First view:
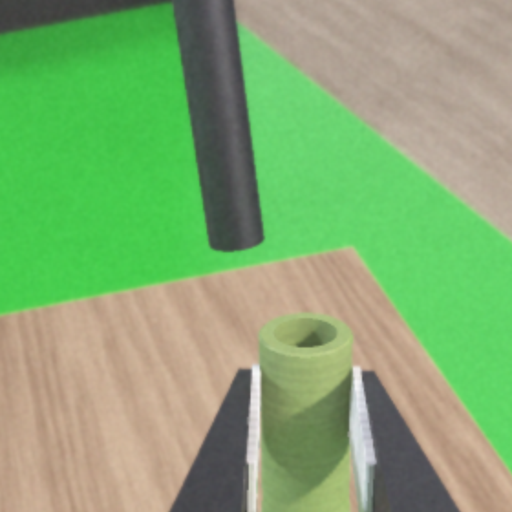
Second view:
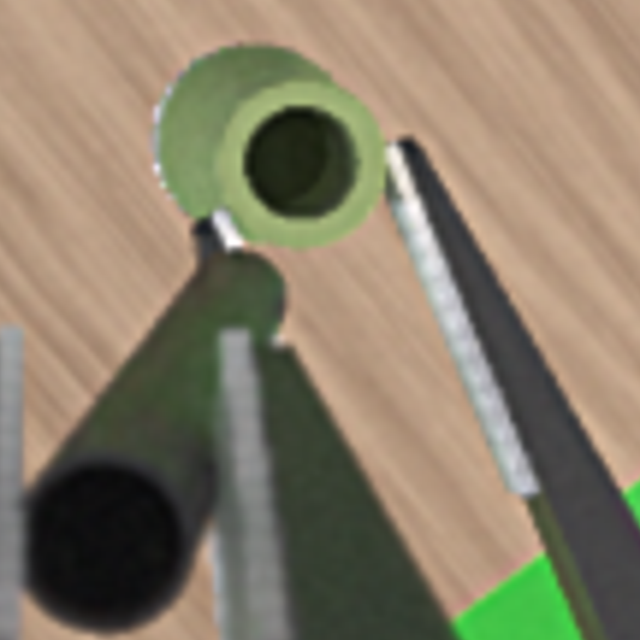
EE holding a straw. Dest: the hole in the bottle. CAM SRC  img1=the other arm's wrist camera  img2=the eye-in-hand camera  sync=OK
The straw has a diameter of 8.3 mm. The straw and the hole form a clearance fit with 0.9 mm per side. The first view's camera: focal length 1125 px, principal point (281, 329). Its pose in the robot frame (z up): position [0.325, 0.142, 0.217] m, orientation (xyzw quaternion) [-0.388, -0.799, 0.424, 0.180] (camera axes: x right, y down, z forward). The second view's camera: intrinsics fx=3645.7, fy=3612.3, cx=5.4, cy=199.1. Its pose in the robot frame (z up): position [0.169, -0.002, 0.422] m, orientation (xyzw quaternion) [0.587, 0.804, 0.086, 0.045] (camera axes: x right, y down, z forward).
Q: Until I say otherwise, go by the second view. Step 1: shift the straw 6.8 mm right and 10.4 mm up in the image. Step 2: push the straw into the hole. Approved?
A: Not yet. Swing the straw's back end 6 deg right, pivoting on its tip. Then make that move, and push it straight in.
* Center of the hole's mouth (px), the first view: (305, 332)
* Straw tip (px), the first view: (236, 241)
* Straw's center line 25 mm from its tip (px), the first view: (212, 71)
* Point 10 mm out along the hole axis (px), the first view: (305, 275)
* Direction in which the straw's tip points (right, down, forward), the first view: [0.11, 0.90, 0.42]
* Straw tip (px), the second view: (237, 297)
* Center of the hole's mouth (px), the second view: (301, 163)
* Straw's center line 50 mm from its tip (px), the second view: (206, 355)
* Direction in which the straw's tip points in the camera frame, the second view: [0.11, -0.05, 0.99]
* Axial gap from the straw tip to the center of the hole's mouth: 18.7 mm
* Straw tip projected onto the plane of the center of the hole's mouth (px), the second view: (222, 281)
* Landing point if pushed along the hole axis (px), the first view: (240, 354)
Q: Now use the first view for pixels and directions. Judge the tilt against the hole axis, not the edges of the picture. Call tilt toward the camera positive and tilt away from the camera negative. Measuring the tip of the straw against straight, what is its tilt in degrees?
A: +2°
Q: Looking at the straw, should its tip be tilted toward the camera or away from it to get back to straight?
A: away
